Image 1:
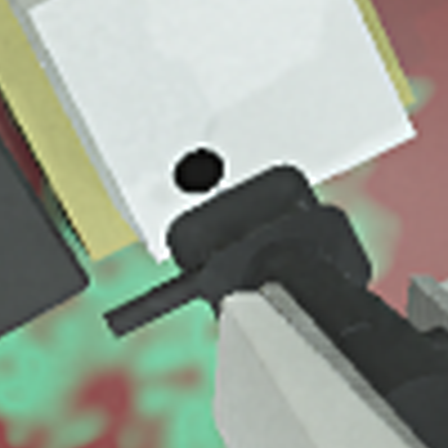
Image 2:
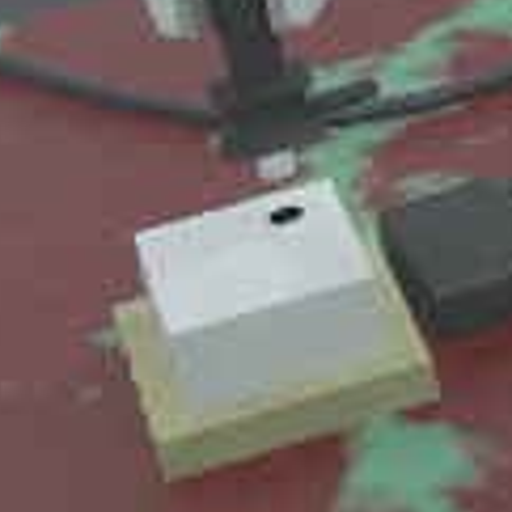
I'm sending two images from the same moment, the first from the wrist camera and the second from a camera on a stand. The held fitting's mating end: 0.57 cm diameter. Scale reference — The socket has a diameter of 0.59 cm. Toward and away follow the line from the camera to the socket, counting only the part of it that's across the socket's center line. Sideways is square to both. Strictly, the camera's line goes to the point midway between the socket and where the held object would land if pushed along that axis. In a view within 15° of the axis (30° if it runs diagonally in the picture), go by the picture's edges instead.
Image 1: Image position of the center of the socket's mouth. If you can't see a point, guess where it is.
x=199, y=171

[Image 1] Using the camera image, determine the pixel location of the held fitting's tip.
x=224, y=208

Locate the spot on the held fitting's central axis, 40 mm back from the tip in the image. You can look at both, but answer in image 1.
x=398, y=399

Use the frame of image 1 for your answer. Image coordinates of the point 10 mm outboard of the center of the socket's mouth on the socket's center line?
x=234, y=210

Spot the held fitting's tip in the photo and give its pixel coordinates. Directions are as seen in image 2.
x=278, y=172

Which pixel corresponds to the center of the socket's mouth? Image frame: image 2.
x=285, y=215

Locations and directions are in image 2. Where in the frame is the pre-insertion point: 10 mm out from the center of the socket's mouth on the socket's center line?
x=274, y=160

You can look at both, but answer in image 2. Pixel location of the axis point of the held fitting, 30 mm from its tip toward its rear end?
x=243, y=5

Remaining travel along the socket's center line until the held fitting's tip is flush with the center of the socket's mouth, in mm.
7 mm

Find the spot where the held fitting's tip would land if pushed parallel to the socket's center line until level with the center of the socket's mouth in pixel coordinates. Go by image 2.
x=287, y=211

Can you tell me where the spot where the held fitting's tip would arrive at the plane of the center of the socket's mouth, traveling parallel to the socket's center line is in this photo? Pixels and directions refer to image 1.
x=199, y=181

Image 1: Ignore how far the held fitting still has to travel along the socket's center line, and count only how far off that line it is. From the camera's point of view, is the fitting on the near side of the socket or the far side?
The far side.

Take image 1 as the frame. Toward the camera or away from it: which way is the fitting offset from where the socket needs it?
Away
